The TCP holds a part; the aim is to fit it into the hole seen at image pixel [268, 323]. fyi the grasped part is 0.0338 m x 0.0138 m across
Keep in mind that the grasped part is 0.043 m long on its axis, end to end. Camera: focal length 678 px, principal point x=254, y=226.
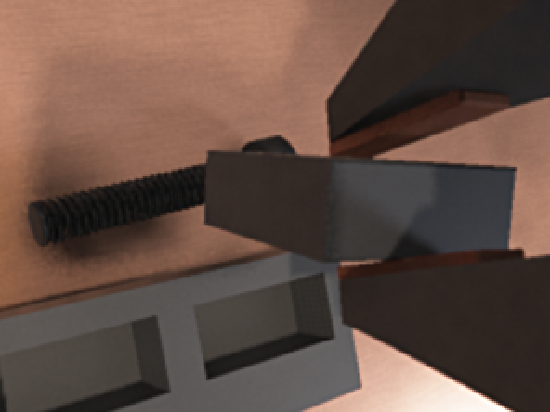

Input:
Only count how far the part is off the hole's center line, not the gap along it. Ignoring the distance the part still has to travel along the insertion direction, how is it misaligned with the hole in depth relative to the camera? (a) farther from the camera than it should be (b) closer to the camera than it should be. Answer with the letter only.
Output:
b

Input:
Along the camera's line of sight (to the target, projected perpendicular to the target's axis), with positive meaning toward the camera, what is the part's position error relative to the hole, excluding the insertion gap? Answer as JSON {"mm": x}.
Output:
{"mm": 11}

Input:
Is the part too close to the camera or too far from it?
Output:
Too close

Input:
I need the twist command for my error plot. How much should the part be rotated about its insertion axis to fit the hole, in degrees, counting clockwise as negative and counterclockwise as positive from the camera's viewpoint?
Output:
9.0°

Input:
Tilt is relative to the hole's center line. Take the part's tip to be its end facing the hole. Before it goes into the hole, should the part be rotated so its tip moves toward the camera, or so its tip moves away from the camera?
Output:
It should be rotated so its tip moves toward the camera.

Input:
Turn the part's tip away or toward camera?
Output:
toward

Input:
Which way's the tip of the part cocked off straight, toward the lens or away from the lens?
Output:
Away

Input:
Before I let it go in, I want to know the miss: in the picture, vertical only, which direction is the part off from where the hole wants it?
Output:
Up

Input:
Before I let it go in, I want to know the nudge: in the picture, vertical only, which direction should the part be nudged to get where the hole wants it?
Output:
Down

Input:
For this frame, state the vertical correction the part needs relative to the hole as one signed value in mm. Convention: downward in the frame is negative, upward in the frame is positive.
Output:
-29 mm

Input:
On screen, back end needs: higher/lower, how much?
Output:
Higher, 10.9°

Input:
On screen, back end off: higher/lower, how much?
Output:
Lower, 10.9°

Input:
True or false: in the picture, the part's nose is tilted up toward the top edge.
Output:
True
